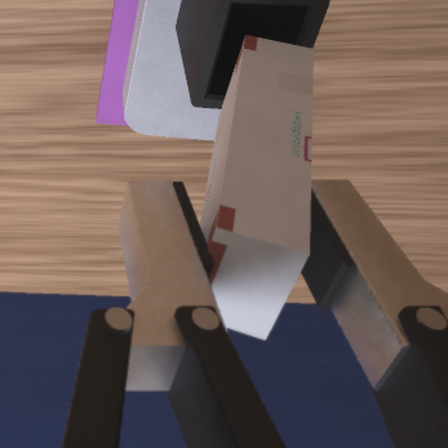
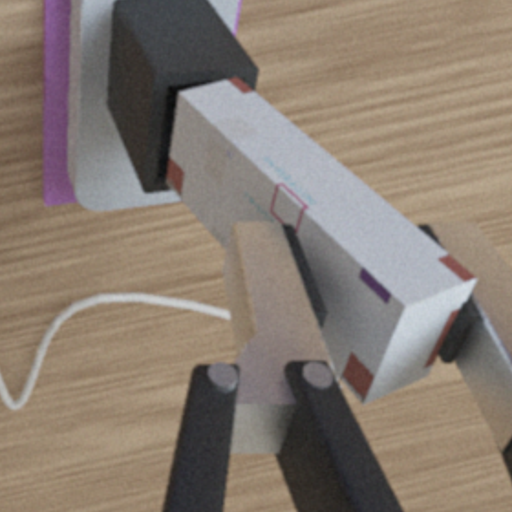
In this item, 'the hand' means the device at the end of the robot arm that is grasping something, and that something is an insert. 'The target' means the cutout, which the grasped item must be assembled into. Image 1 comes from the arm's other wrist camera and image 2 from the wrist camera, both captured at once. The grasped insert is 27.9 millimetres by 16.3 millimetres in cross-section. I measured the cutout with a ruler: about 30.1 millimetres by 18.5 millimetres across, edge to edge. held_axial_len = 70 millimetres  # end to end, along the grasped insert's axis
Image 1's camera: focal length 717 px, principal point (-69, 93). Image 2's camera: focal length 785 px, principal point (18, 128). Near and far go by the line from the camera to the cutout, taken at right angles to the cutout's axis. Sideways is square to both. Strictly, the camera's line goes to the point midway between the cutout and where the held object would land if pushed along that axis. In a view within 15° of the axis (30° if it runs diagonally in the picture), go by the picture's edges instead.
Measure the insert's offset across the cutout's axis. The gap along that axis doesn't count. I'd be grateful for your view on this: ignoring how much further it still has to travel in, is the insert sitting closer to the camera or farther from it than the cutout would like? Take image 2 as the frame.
closer
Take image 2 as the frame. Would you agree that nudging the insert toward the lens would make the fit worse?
Yes
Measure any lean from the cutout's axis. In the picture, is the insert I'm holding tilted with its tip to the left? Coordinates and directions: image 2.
Yes
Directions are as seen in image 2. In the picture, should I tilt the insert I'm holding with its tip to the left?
No
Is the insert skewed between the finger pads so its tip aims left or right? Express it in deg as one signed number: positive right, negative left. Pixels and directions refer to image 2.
-23.1
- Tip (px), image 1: (263, 84)
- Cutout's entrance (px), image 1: (256, 55)
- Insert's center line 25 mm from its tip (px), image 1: (257, 143)
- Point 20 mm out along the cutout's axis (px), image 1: (272, 101)
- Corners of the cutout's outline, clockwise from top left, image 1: (233, 5), (309, 9), (276, 101), (208, 96)
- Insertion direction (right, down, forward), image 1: [0.15, -0.61, 0.78]
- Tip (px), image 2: (200, 132)
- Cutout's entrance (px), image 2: (198, 133)
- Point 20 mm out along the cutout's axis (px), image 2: (226, 183)
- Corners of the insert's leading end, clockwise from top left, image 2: (179, 92), (237, 77), (219, 167), (166, 183)
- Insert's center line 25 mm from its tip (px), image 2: (263, 193)
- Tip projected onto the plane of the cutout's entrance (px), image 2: (192, 117)
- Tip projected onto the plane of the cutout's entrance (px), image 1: (259, 71)
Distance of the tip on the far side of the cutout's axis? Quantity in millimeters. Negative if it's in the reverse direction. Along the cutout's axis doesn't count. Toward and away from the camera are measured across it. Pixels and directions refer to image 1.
6
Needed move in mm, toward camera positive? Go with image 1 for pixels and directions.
6 mm
